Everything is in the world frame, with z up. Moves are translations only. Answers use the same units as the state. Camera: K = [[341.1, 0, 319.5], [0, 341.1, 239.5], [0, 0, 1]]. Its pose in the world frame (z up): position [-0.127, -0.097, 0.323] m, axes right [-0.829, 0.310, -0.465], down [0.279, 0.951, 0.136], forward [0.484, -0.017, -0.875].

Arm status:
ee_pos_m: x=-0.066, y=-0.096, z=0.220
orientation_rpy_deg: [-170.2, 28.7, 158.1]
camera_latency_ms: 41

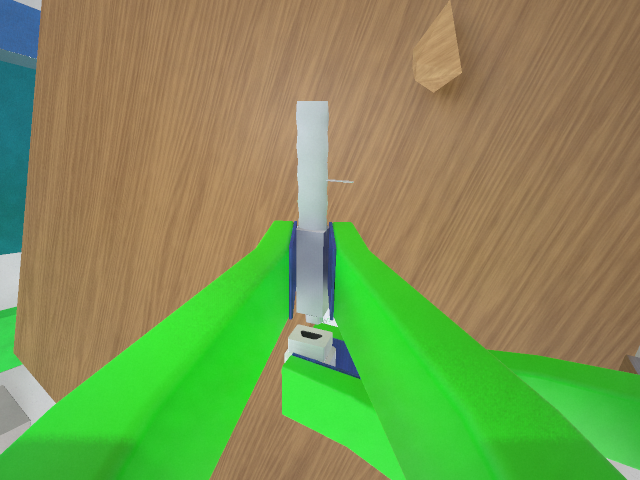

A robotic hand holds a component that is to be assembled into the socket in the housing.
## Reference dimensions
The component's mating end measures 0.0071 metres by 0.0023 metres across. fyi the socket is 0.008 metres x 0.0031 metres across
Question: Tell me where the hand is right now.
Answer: x=-0.066, y=-0.096, z=0.220
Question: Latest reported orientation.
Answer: [-170.2, 28.7, 158.1]
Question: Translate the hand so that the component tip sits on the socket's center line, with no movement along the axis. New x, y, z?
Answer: x=-0.066, y=-0.096, z=0.222
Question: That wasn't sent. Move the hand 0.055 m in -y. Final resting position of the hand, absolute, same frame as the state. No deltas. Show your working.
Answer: Now at x=-0.066, y=-0.096, z=0.220
Move by x=0.000, y=-0.055, z=0.000
x: -0.066 + 0.000 = -0.066
y: -0.096 - 0.055 = -0.151
z: 0.220 + 0.000 = 0.220
=> x=-0.066, y=-0.151, z=0.220
